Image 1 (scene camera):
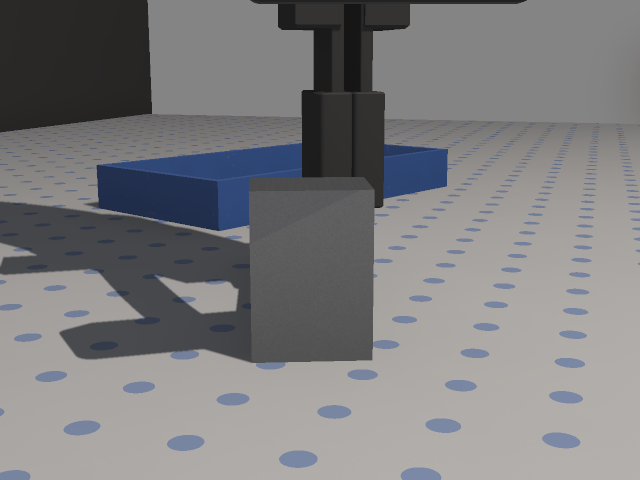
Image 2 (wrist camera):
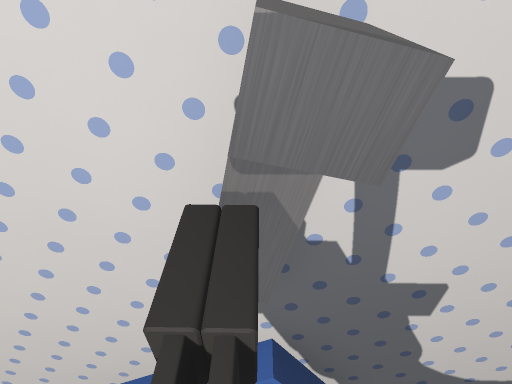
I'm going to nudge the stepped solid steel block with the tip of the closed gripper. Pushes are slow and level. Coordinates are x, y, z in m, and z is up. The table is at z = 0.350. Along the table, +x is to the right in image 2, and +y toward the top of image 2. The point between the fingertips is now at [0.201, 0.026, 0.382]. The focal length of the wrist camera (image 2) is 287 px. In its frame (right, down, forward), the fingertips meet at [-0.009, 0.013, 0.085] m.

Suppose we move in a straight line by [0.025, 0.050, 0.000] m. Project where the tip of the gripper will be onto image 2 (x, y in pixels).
[335, 51]

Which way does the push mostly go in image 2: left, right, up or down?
up

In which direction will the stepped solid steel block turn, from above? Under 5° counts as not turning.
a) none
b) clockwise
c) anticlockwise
b

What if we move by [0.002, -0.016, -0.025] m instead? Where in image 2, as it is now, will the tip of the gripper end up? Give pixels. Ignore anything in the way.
[238, 218]

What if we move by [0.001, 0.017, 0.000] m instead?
[223, 189]
